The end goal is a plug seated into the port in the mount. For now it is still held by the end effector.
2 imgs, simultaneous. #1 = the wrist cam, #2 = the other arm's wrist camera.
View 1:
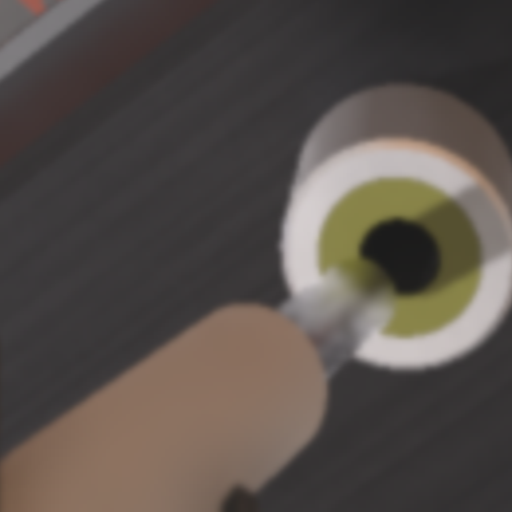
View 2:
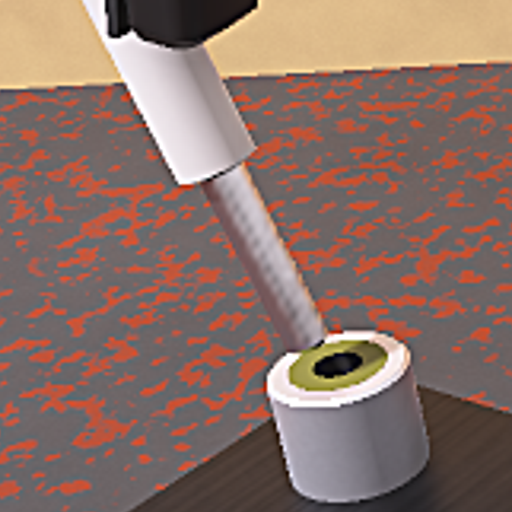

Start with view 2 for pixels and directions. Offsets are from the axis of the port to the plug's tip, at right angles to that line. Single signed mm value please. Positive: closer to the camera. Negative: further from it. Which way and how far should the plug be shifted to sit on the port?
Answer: -1.0
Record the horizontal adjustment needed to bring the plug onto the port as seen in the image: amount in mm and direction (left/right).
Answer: 1.9 mm right
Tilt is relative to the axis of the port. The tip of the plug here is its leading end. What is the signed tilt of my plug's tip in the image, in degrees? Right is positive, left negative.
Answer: 13°
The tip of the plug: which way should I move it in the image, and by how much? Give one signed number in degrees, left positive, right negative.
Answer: 13°
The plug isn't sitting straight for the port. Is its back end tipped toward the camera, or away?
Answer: Away
